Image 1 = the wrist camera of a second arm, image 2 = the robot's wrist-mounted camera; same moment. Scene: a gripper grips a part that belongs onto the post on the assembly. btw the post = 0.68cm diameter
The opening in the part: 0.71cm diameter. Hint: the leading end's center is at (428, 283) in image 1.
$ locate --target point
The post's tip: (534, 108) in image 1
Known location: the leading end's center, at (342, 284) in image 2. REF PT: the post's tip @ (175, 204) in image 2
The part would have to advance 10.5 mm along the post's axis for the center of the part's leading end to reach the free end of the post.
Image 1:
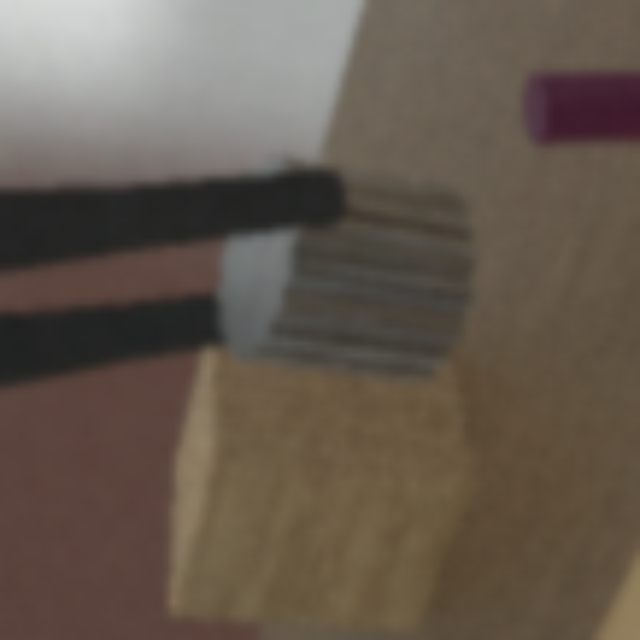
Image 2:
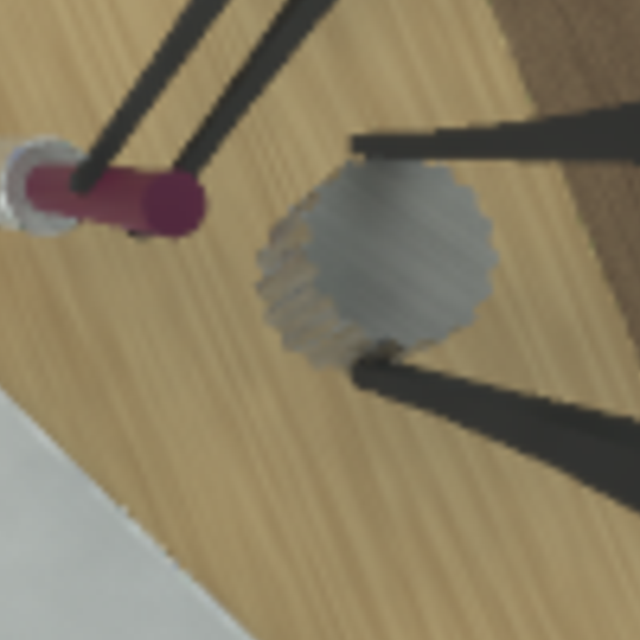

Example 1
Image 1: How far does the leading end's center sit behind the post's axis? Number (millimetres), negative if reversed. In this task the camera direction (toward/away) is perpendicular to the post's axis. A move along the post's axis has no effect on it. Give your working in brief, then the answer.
Image 1: leading end at (428, 283), post at (534, 108)
Image 2: leading end at (342, 284), post at (175, 204)
Let g be the gap along the axis, d the offset away from image 1's camera, and s the offset downward in image 1
s ≈ 15.1 mm
In image 1 it looks 9.7 mm out along the axis: 0.95 g + 0.3 d - 0.02 s = 9.7
In image 2 it looks 5.3 mm across the axis (down is positive): 0.93 d + 0.36 s = 5.3
Solving: g = 10.6 mm, d = -0.1 mm
So: -0.1
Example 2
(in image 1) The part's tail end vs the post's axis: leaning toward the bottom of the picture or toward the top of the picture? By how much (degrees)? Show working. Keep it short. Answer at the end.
Leading end at (428, 283)
10 mm back along its center line: (324, 266)
If it were straight, that would be at (316, 289)
The difference has a component of 23.3 px toward the top of the picture
At about 11.84 px/mm, that's 23.3 / 11.84 = 2.0 mm
Its tail end leans asin(2.0 / 10) = 12° that way, so its leading end points toward the bottom of the picture
So: Up, 12 degrees
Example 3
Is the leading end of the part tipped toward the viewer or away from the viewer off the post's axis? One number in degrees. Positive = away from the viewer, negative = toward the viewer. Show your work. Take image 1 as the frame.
If it were straight, the part would be seen about 77° from end-on
It's seen about 64° from end-on
Its tail end leans 77 - 64 = 13° toward the viewer, so its leading end points away from the viewer
So: +13
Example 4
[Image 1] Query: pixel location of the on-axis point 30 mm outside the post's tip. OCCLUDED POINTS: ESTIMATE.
(202, 116)
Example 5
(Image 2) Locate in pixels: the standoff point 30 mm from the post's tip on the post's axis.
(282, 219)
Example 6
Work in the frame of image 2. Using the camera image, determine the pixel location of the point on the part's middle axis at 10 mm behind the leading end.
(377, 262)
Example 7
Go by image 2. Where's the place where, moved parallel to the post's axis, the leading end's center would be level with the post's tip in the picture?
(302, 275)
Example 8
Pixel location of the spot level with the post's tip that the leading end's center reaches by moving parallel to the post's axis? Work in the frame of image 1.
(542, 276)
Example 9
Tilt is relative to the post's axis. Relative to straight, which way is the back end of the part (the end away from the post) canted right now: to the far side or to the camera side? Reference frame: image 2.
Camera side
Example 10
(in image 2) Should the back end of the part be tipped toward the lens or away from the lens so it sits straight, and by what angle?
Away from the lens, 7°
